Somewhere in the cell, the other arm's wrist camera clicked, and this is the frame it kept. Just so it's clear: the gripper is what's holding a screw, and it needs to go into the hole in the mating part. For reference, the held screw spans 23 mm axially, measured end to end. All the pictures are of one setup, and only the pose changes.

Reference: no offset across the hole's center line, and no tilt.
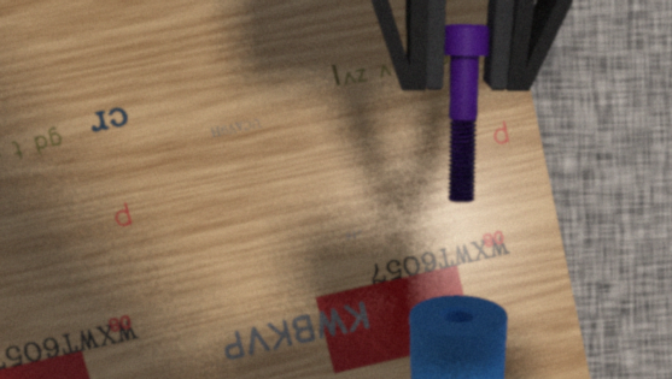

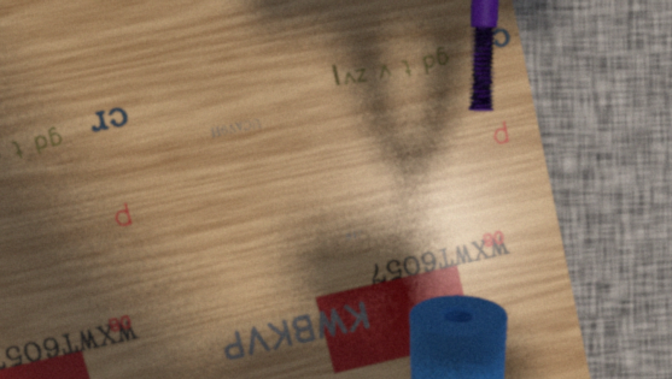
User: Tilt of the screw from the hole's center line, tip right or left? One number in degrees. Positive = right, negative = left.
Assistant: 0

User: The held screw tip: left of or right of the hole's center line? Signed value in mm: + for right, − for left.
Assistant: 2.5

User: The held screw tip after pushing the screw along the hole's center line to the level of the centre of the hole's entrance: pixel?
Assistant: (474, 294)

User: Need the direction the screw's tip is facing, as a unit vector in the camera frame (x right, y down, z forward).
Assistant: [-0.01, 0.92, 0.38]

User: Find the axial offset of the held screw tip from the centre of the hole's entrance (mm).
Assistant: 29.9 mm

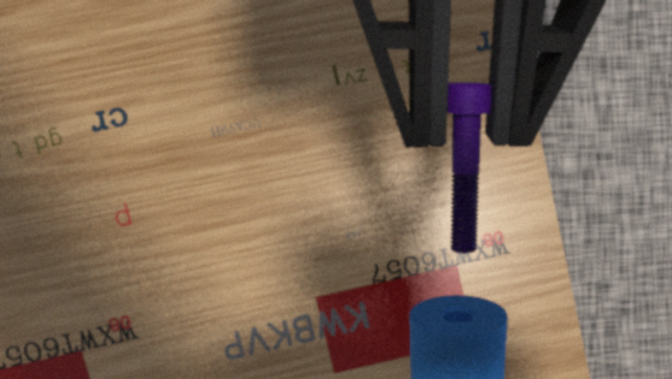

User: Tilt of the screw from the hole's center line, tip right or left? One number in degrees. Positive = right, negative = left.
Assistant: 0

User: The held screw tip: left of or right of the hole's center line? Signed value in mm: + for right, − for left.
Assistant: 0.5

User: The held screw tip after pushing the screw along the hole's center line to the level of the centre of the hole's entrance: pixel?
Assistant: (461, 319)

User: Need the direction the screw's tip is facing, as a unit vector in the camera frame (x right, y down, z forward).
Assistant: [-0.01, 0.92, 0.38]

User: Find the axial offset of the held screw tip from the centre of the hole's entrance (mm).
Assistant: 11.2 mm

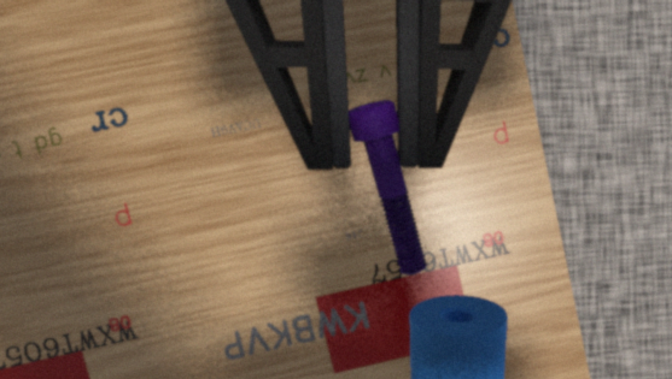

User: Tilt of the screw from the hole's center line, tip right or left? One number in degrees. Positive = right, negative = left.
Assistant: 13

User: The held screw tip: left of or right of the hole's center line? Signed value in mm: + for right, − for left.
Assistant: -6.7

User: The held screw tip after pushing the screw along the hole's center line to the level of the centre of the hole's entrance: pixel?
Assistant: (414, 327)

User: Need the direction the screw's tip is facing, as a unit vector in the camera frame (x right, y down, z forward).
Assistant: [0.22, 0.87, 0.44]

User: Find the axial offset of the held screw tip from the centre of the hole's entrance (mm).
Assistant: 9.3 mm

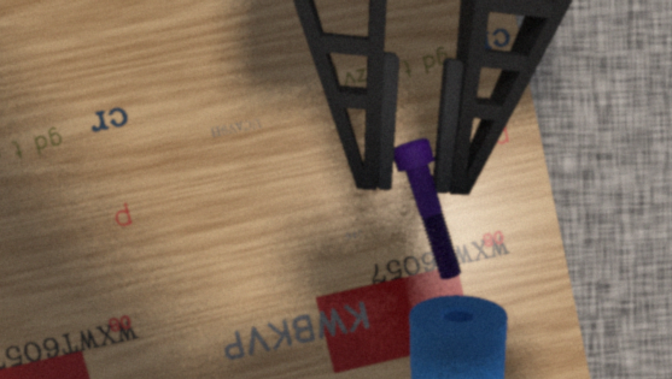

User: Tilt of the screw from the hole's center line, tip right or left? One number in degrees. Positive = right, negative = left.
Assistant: 17

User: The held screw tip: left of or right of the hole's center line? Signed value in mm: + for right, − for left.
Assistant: -1.4

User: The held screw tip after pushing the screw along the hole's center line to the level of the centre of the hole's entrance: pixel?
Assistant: (450, 291)

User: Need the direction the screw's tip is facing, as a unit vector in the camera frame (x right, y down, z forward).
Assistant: [0.29, 0.89, 0.35]

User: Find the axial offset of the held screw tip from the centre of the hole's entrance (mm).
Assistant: 2.9 mm
